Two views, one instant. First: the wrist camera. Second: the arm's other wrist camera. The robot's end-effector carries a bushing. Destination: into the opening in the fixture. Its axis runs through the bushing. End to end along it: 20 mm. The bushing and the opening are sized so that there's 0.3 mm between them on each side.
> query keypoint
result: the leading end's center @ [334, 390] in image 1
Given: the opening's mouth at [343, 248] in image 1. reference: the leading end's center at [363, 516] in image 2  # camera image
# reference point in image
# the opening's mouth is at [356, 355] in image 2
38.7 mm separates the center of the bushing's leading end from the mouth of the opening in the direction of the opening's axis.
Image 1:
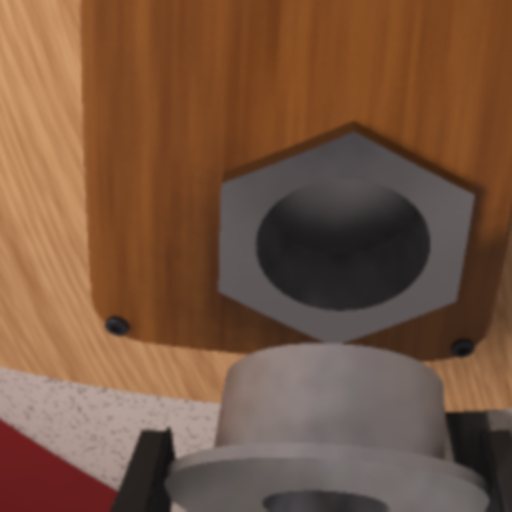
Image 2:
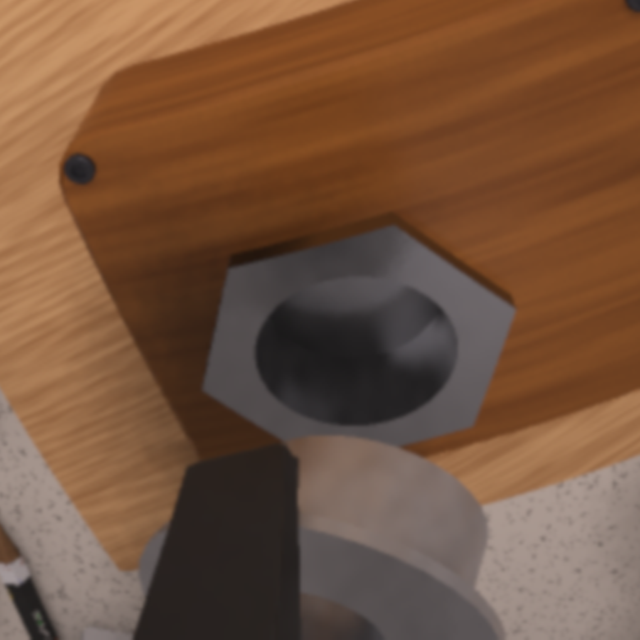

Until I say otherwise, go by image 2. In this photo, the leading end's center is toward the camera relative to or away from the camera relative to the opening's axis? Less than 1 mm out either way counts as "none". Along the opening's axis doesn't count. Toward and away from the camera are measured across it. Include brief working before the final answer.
Image 2: leading end at [363, 516], opening at [356, 355]
Image 1: leading end at [334, 390], opening at [343, 248]
Let g be the gap along the axis, d the offset away from image 2's camera, and s the offset to the right in image 2
s ≈ -0.1 mm
In image 2 it looks 22.3 mm out along the axis: 0.62 g + 0.79 d = 22.3
In image 1 it looks -2.0 mm across the axis (right is positive): 0.93 d + 0.36 s = -2.0
Solving: g = 38.7 mm, d = -2.1 mm
Final answer: Toward
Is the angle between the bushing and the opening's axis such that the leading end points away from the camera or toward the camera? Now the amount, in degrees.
3 degrees toward
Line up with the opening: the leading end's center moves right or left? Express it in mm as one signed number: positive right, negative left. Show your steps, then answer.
Leading end at [363, 516], opening at [356, 355]
Gap along the axis ≈ 38.7 mm
Pushed straight in, it lands at [355, 346]
Its miss has a component of 0.7 px left
Scale that way ≈ 6.39 px/mm
Offset = 0.7 / 6.39 = 0.1 mm
Final answer: 0.1
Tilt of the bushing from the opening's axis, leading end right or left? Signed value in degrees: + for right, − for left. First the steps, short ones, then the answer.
Leading end at [363, 516]
10 mm back along its center line: [339, 572]
If it were straight, that would be at [366, 572]
The difference has a component of 27.1 px left
At about 8.61 px/mm, that's 27.1 / 8.61 = 3.1 mm
Its back end leans asin(3.1 / 10) = 18° that way, so its leading end points right
Final answer: 18
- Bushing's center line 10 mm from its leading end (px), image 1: [330, 448]
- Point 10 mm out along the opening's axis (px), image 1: [344, 280]
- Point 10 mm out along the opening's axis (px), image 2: [358, 394]
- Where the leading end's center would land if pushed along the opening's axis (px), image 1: [332, 246]
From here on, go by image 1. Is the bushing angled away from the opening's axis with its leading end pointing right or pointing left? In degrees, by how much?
4 degrees right
